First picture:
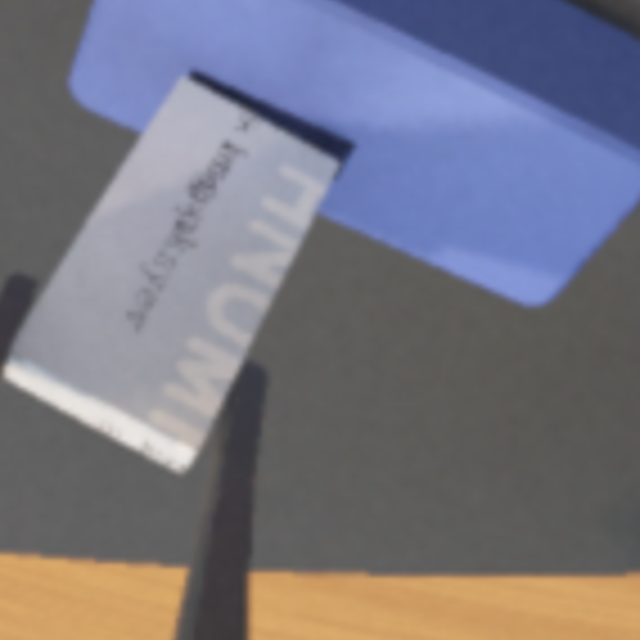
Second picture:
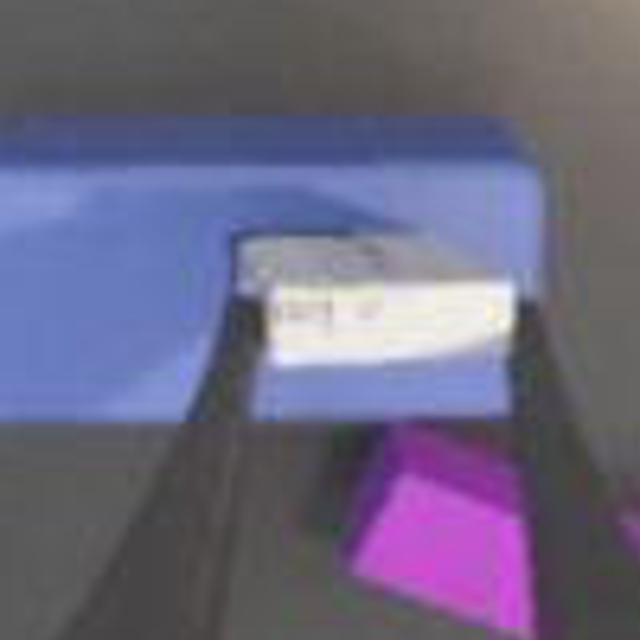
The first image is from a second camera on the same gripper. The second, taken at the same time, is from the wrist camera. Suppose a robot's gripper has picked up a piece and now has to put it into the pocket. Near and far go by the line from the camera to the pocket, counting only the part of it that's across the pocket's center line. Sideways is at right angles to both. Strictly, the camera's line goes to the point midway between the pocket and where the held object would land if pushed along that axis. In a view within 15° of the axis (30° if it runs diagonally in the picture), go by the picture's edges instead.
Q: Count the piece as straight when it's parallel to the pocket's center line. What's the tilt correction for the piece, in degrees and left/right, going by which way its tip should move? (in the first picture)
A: 6° left
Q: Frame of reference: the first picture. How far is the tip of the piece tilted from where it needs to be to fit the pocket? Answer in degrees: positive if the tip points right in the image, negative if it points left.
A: +6°
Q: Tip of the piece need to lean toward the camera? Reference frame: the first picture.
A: No
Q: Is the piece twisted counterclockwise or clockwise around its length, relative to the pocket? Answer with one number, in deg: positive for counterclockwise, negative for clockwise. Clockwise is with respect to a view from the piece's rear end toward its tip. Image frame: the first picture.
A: 0
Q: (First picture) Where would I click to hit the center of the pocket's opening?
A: (265, 125)
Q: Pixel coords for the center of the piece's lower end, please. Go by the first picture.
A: (254, 132)
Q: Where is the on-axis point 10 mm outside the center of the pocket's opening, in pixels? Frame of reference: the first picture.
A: (248, 167)
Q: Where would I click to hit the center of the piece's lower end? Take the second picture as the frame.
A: (334, 264)
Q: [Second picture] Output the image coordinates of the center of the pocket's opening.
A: (325, 260)
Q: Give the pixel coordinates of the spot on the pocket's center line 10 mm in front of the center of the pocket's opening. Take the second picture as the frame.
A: (327, 283)
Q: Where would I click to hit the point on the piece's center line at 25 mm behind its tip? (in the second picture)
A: (359, 288)
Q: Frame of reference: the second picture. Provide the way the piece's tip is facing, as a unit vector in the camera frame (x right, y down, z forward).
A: [-0.16, -0.16, 0.97]
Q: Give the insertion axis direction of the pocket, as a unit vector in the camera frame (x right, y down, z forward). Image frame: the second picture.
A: [-0.06, -0.35, 0.93]
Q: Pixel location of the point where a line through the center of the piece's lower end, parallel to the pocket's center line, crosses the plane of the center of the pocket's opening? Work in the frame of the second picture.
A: (333, 259)
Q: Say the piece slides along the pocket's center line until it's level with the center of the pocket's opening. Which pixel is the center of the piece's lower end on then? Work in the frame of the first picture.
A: (258, 123)
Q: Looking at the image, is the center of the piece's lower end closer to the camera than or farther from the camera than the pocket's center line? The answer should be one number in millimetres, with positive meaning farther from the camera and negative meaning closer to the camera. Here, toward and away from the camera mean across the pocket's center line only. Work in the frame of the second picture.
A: -0.1
